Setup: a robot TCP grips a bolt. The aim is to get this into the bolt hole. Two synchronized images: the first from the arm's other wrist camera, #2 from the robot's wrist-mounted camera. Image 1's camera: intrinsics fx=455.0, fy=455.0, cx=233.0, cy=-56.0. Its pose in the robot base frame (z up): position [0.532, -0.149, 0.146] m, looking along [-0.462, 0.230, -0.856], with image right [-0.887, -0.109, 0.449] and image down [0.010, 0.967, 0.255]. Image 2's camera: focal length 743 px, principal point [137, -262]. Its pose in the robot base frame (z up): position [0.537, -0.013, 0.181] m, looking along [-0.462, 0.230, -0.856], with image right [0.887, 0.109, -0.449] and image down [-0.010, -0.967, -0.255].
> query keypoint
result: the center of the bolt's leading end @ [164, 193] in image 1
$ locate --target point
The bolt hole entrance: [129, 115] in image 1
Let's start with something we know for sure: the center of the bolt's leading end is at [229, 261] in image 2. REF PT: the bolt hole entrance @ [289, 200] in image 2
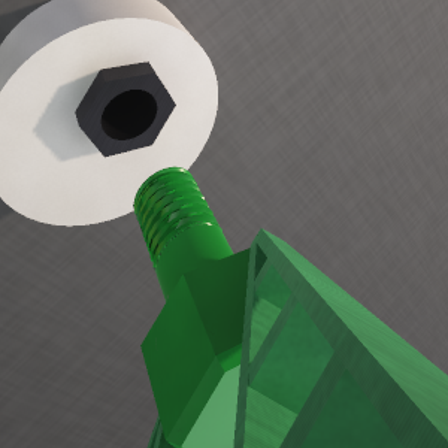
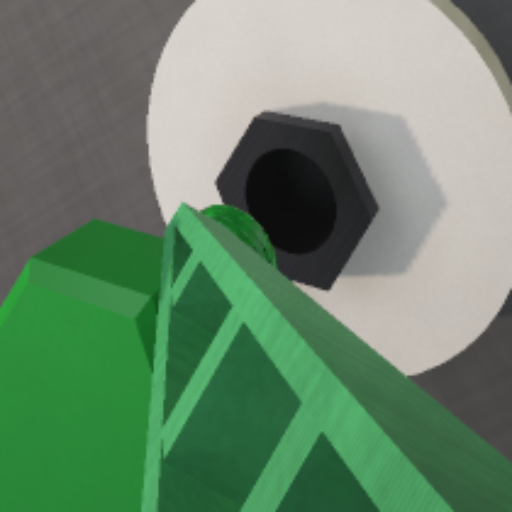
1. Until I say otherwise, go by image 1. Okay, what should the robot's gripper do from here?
It's lined up and straight, so guide it straight in.
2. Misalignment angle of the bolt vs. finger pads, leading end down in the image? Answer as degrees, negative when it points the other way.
0
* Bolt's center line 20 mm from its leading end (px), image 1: [194, 262]
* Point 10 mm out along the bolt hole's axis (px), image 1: [138, 134]
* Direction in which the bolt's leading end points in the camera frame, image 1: [-0.44, -0.25, 0.86]
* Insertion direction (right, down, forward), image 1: [-0.45, -0.25, 0.86]
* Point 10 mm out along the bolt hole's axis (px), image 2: [274, 215]
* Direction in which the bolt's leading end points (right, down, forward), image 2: [0.44, 0.25, 0.86]
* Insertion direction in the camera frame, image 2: [0.45, 0.25, 0.86]
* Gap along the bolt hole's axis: 33 mm
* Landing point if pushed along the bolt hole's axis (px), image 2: [289, 200]
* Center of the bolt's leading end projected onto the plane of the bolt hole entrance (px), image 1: [129, 115]
